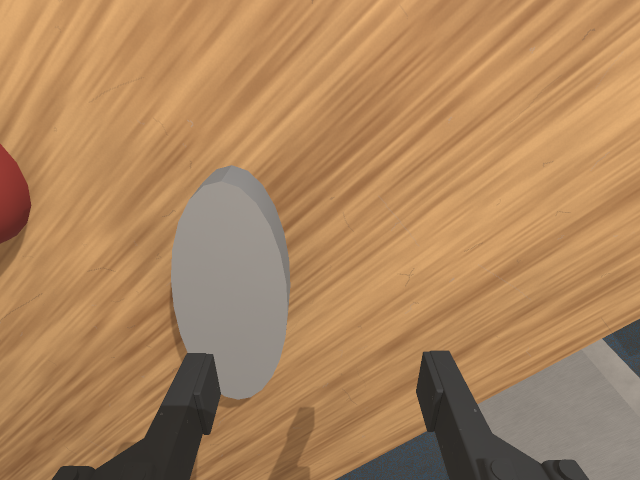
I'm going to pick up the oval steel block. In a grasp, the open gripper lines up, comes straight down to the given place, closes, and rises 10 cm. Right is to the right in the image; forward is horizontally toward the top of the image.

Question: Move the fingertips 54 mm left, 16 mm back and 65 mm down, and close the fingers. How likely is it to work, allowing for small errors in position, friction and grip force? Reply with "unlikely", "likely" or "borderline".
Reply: unlikely

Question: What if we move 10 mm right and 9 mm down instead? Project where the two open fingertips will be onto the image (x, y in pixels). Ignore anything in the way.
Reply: (252, 353) and (441, 351)

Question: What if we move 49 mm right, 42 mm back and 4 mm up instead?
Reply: (361, 460) and (537, 458)
